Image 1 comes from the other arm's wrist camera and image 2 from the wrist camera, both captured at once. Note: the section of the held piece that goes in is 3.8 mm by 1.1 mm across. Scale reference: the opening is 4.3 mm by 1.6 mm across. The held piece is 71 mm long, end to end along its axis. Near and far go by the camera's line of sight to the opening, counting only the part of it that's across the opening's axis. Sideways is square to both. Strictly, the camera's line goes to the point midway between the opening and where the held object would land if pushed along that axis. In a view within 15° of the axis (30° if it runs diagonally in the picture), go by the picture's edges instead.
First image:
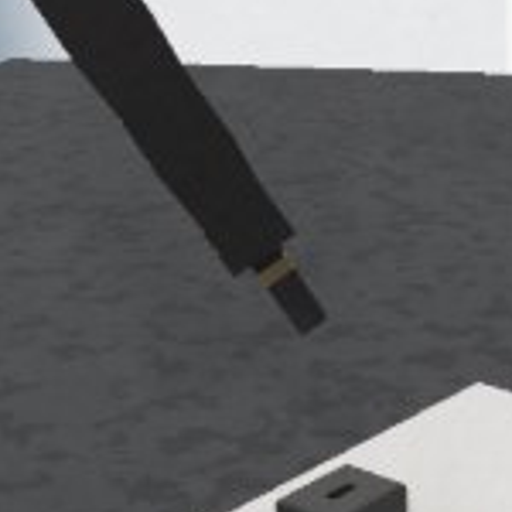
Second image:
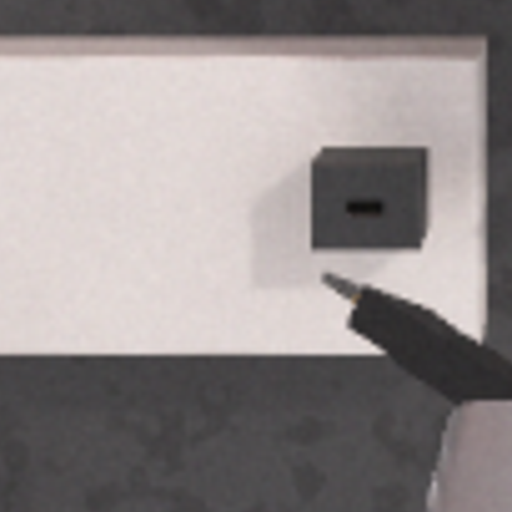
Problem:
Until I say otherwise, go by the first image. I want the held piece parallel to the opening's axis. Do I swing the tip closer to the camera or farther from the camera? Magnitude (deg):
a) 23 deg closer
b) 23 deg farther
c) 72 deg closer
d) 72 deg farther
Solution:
a
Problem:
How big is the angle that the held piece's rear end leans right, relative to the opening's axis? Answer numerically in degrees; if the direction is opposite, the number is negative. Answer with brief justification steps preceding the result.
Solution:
Tip at (313, 325)
30 mm back along its center line: (163, 111)
If it were straight, that would be at (286, 37)
The difference has a component of 125.2 px left
At about 10.6 px/mm, that's 125.2 / 10.6 = 11.8 mm
Its rear end leans asin(11.8 / 30) = 23° that way, so its tip points right
So: -23
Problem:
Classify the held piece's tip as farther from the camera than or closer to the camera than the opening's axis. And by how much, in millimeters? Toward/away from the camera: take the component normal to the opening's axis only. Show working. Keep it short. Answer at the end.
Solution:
The first image: tip at (313, 325), opening at (341, 490)
The second image: tip at (336, 280), opening at (365, 208)
Let g be the gap along the axis, d the offset away from the first image's camera, and s the offset to the right in the first image
s ≈ -1.4 mm
In the first image it looks 19.0 mm out along the axis: 0.89 g + 0.46 d = 19.0
In the second image it looks 7.6 mm out along the axis: 0.28 g + 0.92 d - 0.27 s = 7.6
Solving: g = 20.5 mm, d = 1.6 mm
So: farther, 1.6 mm
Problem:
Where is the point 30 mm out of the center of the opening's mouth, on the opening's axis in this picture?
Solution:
(319, 246)
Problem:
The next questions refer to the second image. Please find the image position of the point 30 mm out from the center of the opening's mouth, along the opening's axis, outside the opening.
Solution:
(321, 288)
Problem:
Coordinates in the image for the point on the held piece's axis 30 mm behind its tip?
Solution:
(475, 377)
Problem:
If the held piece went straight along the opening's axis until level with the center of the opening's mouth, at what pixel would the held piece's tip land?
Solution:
(364, 226)
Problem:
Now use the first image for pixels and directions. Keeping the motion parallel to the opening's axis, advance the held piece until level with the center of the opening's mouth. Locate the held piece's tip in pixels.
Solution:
(329, 485)
